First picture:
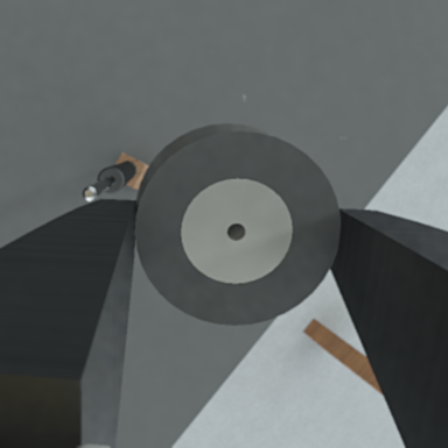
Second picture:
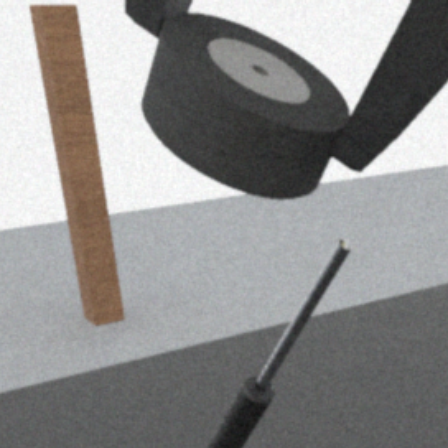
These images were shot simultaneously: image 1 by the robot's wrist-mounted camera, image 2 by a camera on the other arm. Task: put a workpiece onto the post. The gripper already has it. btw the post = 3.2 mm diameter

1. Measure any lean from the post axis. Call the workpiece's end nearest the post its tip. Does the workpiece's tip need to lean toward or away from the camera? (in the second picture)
It needs to lean away from the camera.
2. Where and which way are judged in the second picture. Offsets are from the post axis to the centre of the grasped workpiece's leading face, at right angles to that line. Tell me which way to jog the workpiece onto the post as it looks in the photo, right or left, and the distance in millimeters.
Right, 29 millimeters
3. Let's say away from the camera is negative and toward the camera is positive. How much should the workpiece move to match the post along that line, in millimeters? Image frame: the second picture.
+6 mm
